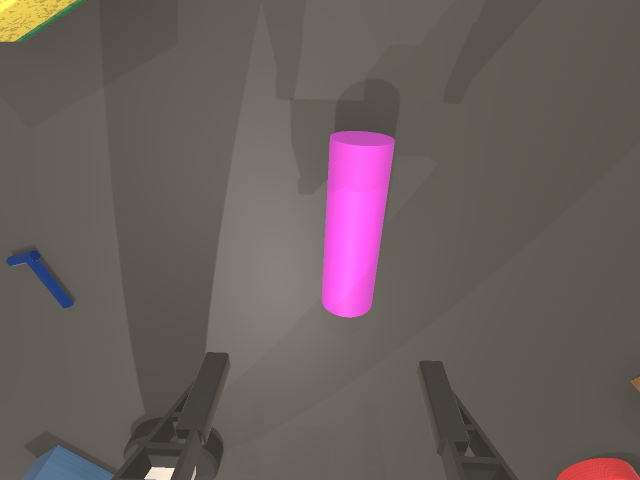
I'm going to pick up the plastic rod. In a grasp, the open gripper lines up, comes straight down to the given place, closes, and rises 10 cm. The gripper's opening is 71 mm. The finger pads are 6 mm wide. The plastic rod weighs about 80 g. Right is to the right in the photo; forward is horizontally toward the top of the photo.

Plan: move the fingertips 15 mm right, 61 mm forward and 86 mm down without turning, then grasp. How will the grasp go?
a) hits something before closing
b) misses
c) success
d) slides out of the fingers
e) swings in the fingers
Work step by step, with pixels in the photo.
Open fingertips: [287, 144] and [427, 147]
Their height above the table: 19 mm
Way in: clear.
The fingers overlap it by 14 mm from their tips.
Width at the pads: 31 mm
Once gripped, the pads press on it about 15° from head-on.
Weight: about 80 g
Center of mass: [353, 229], 49 mm horizontally from the middle of where it's gripped
The pads can hold that.
Answer: c

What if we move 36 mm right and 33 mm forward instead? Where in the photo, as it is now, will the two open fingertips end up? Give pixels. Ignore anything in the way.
[325, 292] and [542, 300]

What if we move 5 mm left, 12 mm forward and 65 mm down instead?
[250, 246] and [385, 251]

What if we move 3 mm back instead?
[231, 366] and [416, 373]

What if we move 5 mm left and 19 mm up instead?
[199, 404] and [413, 413]

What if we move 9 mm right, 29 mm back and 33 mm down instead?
[271, 349] and [413, 355]
